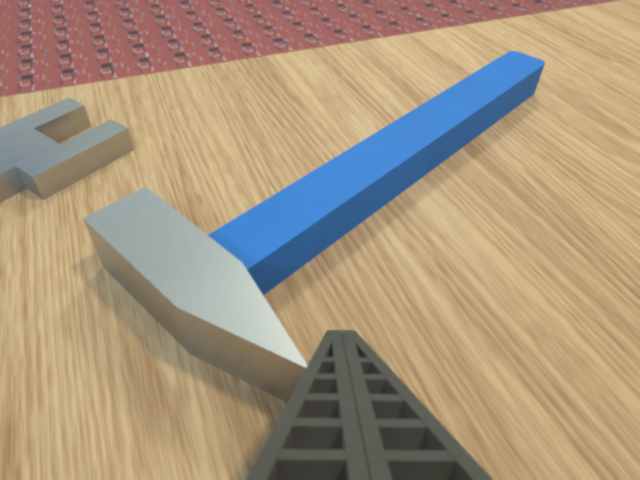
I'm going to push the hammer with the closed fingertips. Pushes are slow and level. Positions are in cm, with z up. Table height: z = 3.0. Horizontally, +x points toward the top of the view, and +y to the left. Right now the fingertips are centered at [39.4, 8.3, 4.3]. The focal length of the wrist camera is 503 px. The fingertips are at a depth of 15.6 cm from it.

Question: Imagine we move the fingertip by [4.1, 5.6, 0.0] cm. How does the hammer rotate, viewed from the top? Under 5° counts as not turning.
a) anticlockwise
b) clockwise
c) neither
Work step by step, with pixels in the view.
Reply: The push goes from [340, 340] to [184, 244].
In the view, it goes mostly left.
The center of mass is at [226, 258].
The push's line passes below the center of mass.
Pushing left, below the center of mass, turns it clockwise.
Answer: b
